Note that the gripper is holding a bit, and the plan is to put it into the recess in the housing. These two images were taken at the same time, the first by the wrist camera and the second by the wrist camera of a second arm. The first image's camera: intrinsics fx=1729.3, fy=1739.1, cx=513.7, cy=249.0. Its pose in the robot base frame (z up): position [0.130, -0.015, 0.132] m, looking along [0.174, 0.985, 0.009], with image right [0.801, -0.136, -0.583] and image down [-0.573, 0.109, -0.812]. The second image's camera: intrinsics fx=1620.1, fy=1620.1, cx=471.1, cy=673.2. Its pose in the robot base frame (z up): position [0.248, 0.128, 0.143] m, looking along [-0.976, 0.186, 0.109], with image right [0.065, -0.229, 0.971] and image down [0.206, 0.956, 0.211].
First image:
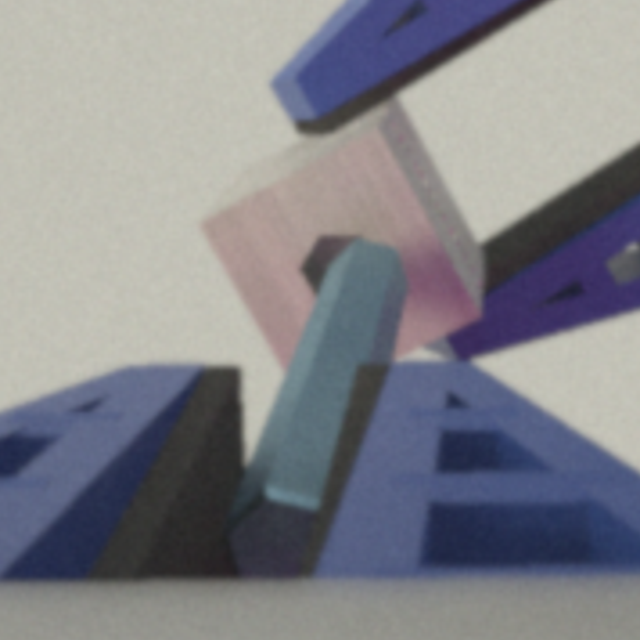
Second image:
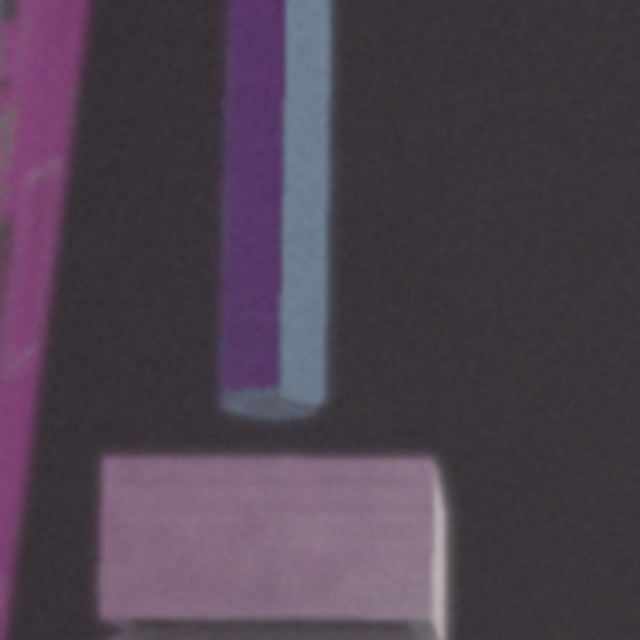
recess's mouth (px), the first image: (340, 270)
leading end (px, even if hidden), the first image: (369, 274)
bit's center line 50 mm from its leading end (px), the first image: (306, 479)
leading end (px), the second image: (271, 408)
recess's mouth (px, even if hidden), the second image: (288, 489)
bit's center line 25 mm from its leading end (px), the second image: (277, 21)
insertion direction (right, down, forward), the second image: [-0.01, 1.00, -0.09]
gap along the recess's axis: 4.5 mm
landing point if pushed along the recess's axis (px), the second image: (269, 479)
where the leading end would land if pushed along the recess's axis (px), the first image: (373, 262)
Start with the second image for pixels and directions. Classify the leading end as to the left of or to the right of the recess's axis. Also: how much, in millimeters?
left, 1.2 mm
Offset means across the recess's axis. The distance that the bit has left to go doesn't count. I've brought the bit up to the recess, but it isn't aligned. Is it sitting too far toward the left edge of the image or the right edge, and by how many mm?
The left edge, 1.2 mm
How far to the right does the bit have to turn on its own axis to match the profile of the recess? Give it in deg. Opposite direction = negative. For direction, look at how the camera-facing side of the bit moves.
13
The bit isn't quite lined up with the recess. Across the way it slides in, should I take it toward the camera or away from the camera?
away
